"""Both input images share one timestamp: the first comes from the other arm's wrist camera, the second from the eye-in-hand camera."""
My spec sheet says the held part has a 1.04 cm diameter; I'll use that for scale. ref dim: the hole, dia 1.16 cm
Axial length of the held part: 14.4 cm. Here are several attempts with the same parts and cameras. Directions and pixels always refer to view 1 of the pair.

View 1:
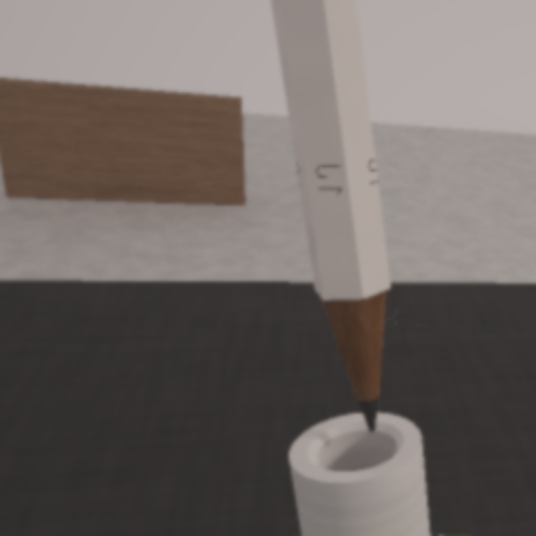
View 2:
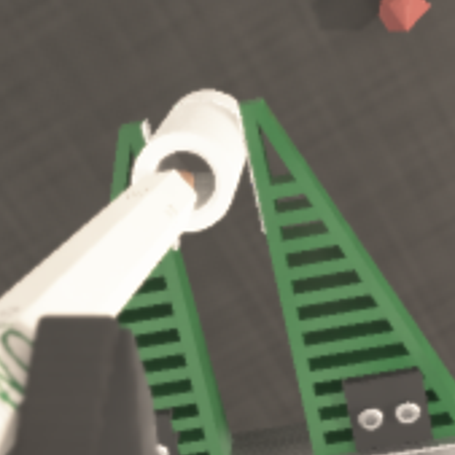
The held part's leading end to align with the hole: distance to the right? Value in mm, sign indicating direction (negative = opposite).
-2.4
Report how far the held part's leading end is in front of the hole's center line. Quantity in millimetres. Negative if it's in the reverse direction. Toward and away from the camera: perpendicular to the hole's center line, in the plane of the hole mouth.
-1.1
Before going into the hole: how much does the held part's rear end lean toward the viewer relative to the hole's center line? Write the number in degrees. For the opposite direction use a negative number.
-4.6

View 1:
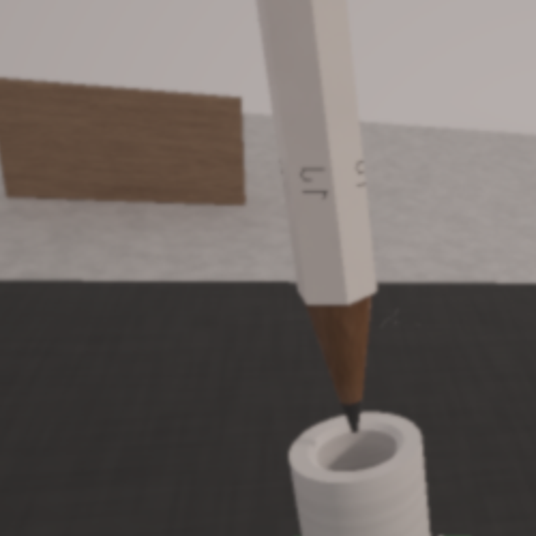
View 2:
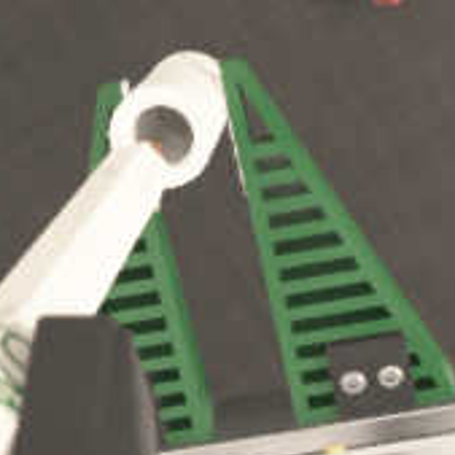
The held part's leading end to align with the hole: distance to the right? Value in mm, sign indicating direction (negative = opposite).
0.0
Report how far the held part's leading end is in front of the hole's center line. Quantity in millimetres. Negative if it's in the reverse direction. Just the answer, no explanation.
0.0
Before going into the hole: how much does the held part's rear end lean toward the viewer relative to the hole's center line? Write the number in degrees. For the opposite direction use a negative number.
0.0
